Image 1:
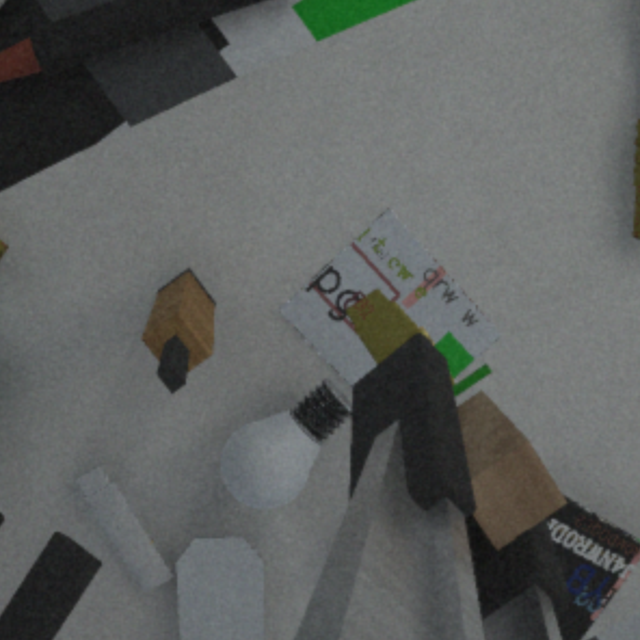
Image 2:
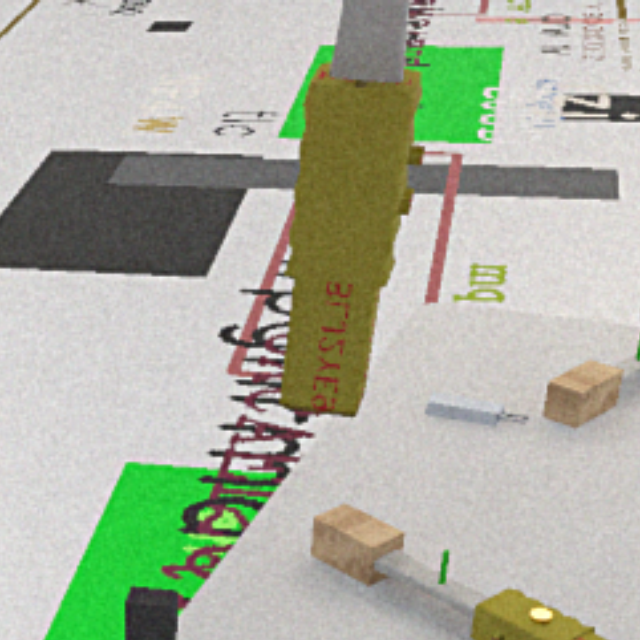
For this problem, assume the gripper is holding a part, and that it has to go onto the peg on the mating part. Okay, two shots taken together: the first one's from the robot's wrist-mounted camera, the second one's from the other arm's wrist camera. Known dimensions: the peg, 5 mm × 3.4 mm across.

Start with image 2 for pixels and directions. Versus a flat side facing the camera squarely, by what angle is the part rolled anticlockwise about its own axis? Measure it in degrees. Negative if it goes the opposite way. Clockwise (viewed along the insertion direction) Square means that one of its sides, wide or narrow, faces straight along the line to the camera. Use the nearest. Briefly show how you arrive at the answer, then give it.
Across its leading end, its midline runs from (283, 395) to (360, 405)
Square to the camera, that would run from (283, 396) to (361, 403)
So it's rolled about 6° clockwise
So: -6

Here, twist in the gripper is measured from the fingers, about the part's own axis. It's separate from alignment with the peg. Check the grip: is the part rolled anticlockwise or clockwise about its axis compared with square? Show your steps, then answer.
Across its leading end, its midline runs from (283, 395) to (360, 405)
Square in the fingers, that would run from (283, 397) to (361, 402)
So it's rolled about 10° clockwise
So: clockwise

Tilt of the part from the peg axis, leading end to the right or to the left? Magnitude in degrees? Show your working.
Leading end at (322, 400)
30 mm back along its center line: (357, 139)
If it were straight, that would be at (341, 138)
The difference has a component of 15.9 px to the right
At about 9.52 px/mm, that's 15.9 / 9.52 = 1.7 mm
Its rear end leans asin(1.7 / 30) = 3° that way, so its leading end points to the left
So: 3° left

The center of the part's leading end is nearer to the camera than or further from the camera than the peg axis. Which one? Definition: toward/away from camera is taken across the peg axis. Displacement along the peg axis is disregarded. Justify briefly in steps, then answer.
Image 2: leading end at (322, 400), peg at (151, 596)
Image 1: leading end at (373, 317), peg at (171, 379)
Let g be the gap along the axis, d the offset away from image 2's camera, and s the offset to the right in image 2
s ≈ 18.0 mm
In image 2 it looks 23.0 mm out along the axis: 0.85 g + 0.53 d - 0.03 s = 23.0
In image 1 it looks -18.3 mm out along the axis: 0.26 g - 0.8 d + 0.53 s = -18.3
Solving: g = 5.0 mm, d = 36.4 mm
So: further
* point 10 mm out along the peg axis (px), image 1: (168, 393)
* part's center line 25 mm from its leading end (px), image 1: (402, 354)
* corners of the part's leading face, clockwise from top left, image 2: (289, 381), (365, 392), (355, 419), (277, 408)
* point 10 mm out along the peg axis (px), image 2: (151, 511)
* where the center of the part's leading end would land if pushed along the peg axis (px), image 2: (319, 440)
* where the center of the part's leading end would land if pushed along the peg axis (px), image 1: (369, 312)
